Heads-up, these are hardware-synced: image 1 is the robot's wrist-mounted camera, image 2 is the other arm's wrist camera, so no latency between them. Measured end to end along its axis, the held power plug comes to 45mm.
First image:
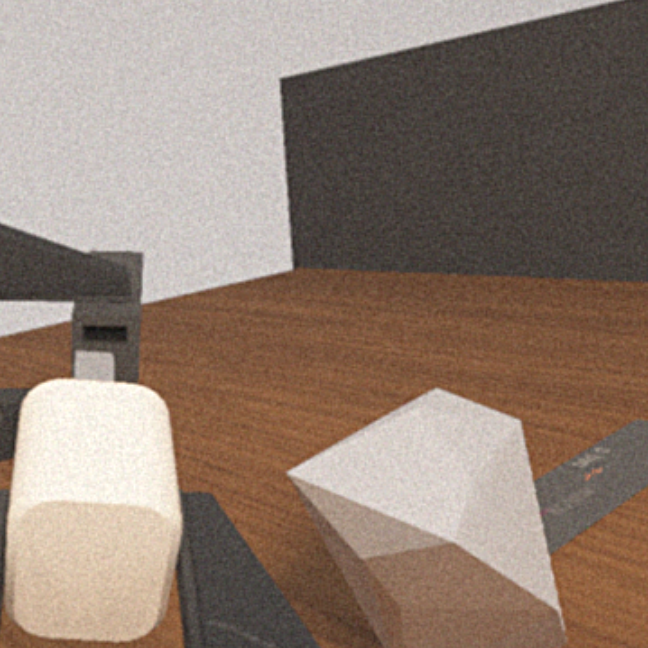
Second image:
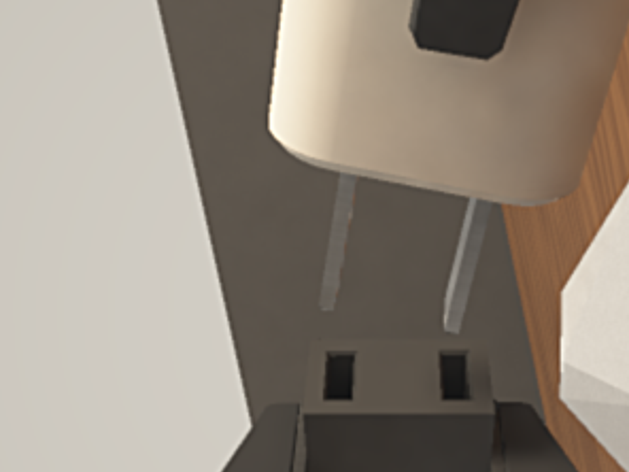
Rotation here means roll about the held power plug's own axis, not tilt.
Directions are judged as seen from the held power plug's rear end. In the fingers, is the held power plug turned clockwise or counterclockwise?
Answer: Clockwise

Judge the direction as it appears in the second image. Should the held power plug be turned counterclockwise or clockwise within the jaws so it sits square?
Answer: Counterclockwise
